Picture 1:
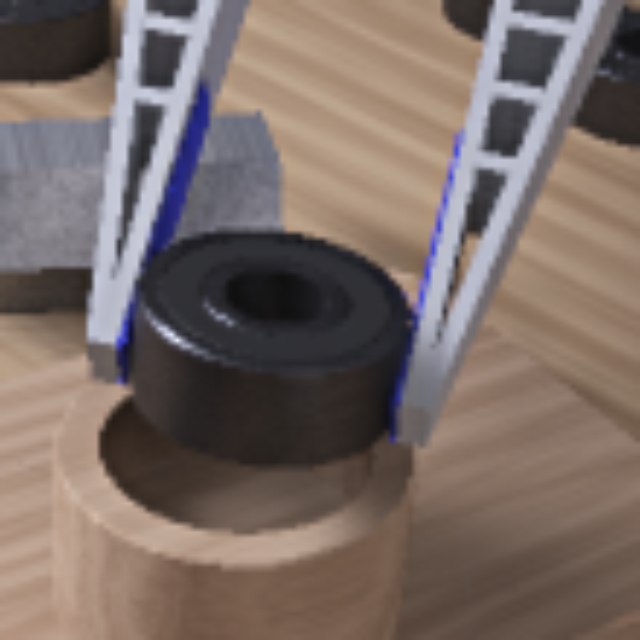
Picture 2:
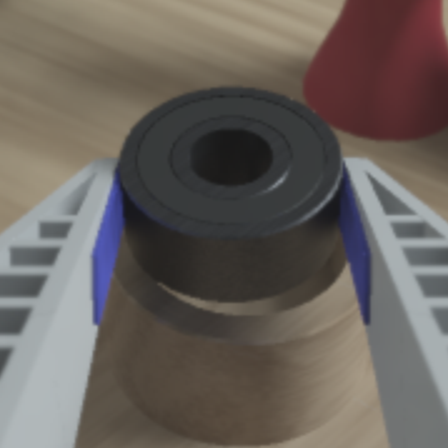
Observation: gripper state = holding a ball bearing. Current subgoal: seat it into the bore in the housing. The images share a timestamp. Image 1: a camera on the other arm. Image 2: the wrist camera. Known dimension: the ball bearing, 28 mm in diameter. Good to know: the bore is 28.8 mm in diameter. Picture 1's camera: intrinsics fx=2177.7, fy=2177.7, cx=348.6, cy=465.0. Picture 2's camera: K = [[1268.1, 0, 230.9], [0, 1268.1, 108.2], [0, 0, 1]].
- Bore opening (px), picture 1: [237, 447]
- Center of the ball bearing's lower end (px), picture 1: [263, 390]
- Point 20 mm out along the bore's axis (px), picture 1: [247, 285]
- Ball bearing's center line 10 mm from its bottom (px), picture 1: [274, 308]
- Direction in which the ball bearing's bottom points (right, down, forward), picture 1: [-0.13, 0.81, 0.57]
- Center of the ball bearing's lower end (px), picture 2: [231, 220]
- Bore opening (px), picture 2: [243, 236]
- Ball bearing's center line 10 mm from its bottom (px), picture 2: [230, 164]
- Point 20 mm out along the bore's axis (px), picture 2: [250, 120]
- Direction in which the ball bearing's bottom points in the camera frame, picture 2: [0.01, 0.76, 0.65]
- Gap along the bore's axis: 6 mm
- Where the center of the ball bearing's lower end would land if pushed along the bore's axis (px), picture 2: [230, 251]
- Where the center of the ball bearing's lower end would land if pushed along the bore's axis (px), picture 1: [260, 433]
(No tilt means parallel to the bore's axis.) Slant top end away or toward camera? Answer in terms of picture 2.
away
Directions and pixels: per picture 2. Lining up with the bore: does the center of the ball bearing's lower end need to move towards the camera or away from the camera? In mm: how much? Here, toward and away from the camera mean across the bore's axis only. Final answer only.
Away, 3 mm
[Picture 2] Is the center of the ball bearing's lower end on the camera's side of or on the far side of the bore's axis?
Camera's side
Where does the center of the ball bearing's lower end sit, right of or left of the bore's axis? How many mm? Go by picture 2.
Left, 2 mm
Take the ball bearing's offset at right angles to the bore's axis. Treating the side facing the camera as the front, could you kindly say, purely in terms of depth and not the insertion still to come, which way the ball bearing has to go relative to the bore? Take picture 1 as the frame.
Toward the front
